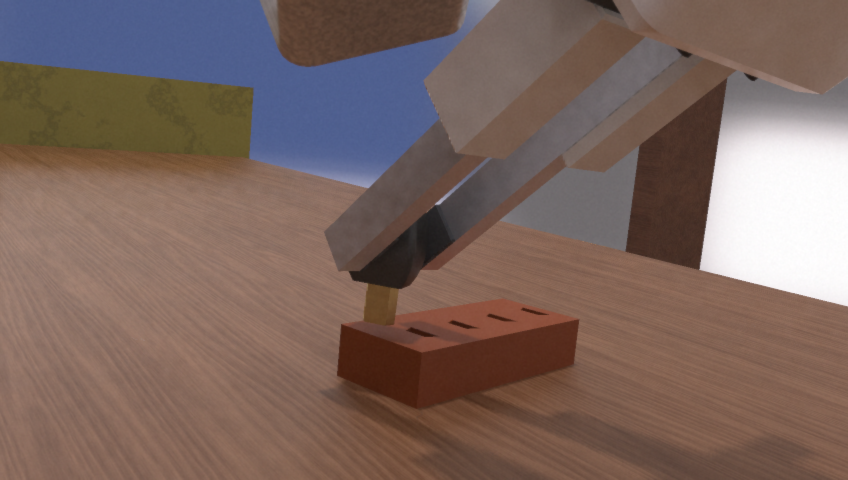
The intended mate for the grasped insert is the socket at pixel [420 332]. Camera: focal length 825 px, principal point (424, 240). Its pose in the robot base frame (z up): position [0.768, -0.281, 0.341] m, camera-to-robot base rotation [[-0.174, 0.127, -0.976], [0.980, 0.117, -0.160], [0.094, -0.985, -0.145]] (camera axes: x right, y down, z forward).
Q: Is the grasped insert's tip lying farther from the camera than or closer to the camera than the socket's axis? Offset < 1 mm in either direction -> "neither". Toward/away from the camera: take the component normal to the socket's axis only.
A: Closer
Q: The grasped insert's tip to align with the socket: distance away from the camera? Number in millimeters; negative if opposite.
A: 4.0
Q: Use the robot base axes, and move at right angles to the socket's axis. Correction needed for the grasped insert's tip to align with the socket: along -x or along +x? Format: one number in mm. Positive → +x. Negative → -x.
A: -6.7
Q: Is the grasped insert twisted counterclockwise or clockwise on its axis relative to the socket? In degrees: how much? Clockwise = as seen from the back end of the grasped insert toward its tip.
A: Counterclockwise, 25°
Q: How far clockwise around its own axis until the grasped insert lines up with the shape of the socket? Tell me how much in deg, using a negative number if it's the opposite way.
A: 25
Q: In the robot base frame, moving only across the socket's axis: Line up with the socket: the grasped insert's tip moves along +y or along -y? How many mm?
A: +y, 14.0 mm
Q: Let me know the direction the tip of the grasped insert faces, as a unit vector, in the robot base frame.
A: [0.04, -0.03, -1.00]
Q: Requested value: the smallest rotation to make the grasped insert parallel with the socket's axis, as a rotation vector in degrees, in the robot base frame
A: [2, 2, 0]
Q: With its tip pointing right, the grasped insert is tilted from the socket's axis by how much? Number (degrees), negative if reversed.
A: -2
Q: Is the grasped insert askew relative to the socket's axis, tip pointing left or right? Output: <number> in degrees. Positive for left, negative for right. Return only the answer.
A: 2
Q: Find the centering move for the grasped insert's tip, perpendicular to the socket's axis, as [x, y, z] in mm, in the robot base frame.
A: [-6.7, 14.0, 0.0]
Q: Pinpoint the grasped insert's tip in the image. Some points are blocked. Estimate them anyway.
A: (376, 322)
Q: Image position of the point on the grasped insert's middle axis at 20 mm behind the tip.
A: (383, 264)
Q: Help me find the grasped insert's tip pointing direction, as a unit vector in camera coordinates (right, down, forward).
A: [-0.13, 0.98, 0.11]
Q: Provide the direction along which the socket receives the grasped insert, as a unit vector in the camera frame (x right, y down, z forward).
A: [-0.09, 0.98, 0.14]
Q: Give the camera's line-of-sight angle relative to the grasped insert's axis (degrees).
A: 77°
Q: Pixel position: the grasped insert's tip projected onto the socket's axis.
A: (420, 323)
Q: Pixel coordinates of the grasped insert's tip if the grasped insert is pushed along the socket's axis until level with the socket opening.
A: (375, 331)
